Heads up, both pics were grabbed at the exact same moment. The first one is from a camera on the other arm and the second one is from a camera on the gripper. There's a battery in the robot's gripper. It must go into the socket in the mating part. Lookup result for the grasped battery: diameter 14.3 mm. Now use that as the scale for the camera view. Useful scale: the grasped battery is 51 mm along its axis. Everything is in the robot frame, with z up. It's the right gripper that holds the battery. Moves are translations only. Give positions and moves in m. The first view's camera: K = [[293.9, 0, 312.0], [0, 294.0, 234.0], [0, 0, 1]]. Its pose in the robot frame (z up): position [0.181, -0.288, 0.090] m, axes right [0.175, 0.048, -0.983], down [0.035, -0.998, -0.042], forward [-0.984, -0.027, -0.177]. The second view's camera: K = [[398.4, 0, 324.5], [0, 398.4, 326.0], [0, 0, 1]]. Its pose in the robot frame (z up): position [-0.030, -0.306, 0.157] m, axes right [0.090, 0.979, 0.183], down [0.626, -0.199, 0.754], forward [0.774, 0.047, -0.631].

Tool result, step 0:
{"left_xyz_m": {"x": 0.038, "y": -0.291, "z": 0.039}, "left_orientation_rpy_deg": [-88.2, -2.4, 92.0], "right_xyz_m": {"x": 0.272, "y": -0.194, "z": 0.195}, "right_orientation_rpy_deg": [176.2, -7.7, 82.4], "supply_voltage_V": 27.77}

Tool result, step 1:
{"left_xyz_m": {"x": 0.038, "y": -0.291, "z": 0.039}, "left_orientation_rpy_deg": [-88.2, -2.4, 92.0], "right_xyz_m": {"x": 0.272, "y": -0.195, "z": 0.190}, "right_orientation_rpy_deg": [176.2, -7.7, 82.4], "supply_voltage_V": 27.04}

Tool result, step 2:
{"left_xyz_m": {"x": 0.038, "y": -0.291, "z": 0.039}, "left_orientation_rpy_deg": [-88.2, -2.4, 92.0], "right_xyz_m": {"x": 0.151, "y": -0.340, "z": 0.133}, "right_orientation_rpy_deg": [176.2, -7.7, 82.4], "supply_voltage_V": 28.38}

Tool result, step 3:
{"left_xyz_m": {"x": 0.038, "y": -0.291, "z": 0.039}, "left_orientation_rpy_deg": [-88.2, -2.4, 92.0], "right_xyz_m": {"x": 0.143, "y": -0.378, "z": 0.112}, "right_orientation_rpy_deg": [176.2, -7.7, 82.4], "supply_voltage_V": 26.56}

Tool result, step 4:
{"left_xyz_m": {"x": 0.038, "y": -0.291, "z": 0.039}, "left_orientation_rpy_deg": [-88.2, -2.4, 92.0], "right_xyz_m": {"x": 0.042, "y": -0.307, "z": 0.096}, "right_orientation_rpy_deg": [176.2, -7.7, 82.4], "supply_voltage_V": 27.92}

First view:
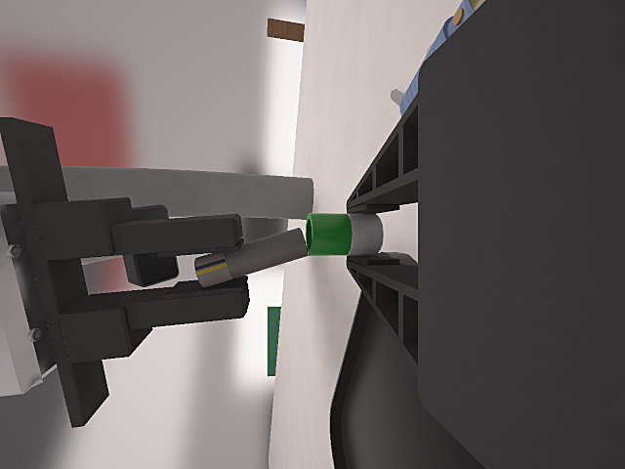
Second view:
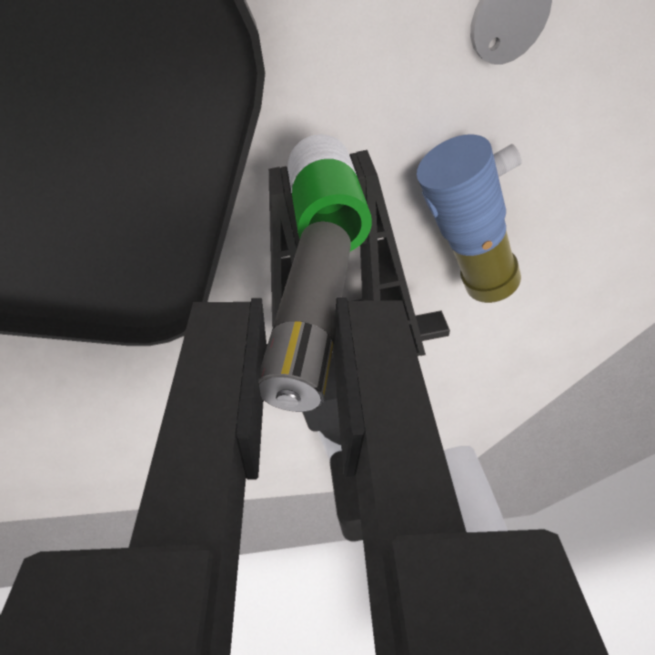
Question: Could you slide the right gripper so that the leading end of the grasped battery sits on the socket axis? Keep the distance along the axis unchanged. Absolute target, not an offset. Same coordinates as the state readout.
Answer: {"x": 0.039, "y": -0.304, "z": 0.096}
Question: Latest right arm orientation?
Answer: [176.2, -7.7, 82.4]
